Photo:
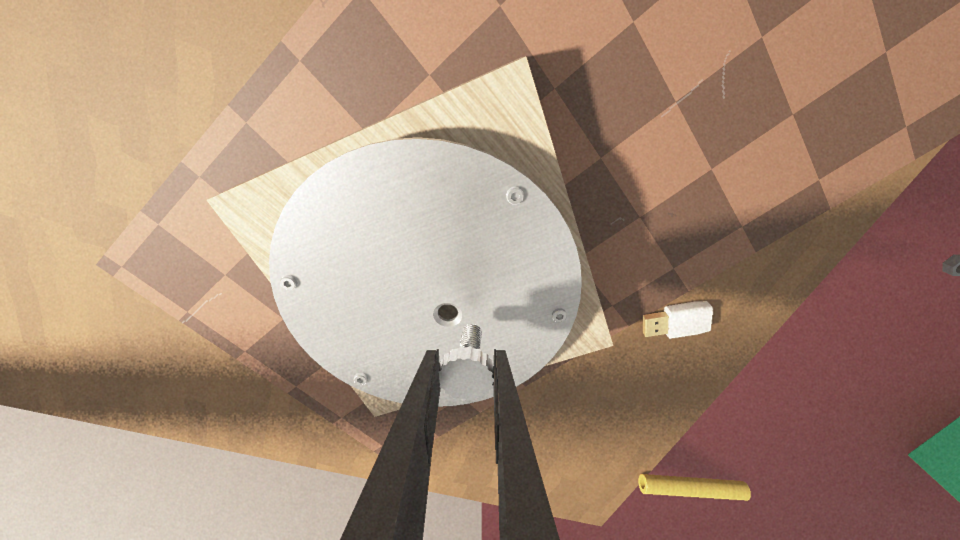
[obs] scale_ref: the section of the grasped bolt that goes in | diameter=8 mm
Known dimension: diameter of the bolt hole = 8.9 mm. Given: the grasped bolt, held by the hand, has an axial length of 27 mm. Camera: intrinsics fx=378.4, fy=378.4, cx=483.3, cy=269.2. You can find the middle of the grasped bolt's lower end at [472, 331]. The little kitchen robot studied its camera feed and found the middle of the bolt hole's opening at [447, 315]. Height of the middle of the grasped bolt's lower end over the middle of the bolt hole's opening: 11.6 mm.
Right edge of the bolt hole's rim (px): [458, 315]
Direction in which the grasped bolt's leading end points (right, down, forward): [0.06, -0.47, 0.88]
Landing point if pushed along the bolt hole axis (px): [472, 314]

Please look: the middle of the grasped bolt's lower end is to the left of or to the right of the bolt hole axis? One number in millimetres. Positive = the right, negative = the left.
10.6

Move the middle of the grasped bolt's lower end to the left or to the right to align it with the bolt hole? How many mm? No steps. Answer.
Left, 10.6 mm

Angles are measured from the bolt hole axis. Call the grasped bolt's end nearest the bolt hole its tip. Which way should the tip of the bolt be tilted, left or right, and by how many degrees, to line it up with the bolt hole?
Left, 4 degrees

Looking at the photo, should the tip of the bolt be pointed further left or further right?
It should be pointed further left.
